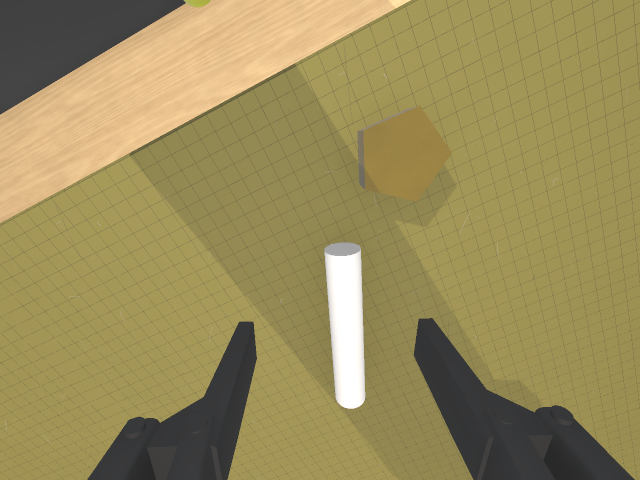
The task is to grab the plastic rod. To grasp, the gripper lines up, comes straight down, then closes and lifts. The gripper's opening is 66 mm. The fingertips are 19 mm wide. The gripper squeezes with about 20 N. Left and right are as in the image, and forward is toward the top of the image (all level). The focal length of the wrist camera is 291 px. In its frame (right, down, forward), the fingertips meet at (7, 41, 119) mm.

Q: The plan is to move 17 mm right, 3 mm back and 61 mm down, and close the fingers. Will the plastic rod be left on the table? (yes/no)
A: no
